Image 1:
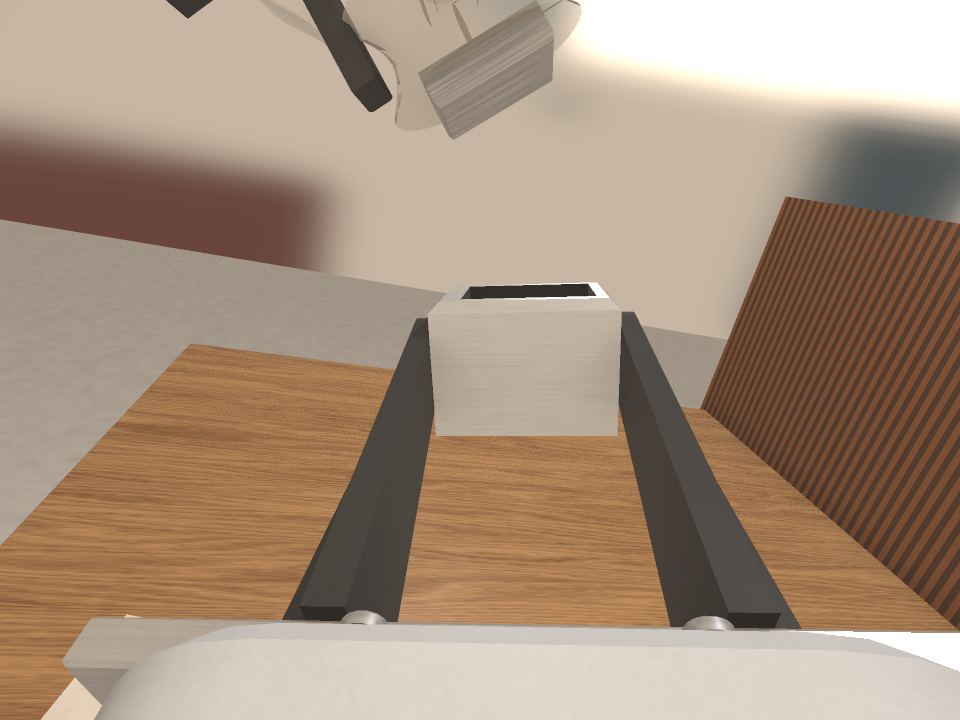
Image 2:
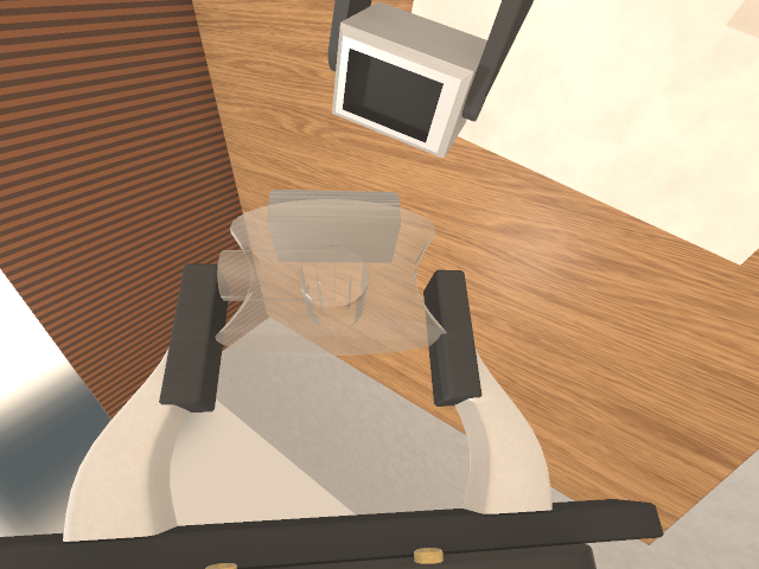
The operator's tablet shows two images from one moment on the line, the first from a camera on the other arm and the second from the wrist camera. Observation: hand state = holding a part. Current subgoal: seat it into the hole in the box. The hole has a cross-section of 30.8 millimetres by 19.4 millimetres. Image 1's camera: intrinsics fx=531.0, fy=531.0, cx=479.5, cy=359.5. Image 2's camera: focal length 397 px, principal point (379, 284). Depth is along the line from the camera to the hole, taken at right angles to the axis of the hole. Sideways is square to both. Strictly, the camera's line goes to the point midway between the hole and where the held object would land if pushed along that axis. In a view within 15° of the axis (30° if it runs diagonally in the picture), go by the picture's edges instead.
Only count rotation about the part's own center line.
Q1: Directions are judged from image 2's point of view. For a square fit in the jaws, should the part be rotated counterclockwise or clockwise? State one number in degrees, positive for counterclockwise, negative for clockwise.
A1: -3
